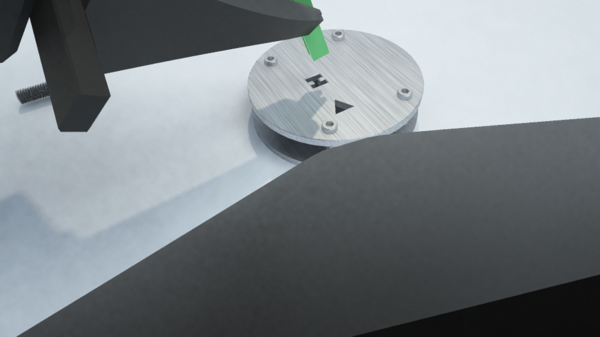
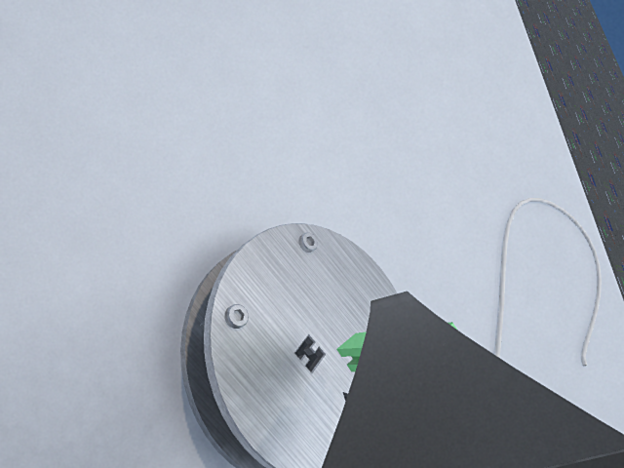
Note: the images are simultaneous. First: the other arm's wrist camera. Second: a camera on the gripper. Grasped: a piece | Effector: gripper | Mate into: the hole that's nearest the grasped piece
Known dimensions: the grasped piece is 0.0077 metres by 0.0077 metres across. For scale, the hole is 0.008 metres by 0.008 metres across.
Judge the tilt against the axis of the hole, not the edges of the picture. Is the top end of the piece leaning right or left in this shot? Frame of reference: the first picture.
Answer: Left.
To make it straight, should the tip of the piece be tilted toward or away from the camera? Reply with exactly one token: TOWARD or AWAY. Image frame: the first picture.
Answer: TOWARD
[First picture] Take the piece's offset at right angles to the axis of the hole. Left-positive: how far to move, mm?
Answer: 1.1 mm
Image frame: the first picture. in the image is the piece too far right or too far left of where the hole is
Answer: too far right
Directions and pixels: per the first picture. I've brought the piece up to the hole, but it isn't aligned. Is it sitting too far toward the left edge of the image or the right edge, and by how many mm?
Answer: The right edge, 1.1 mm
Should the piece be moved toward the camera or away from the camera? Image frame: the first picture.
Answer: away from the camera
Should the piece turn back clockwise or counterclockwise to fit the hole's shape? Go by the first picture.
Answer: counterclockwise
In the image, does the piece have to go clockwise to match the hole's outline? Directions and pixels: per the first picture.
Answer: No.
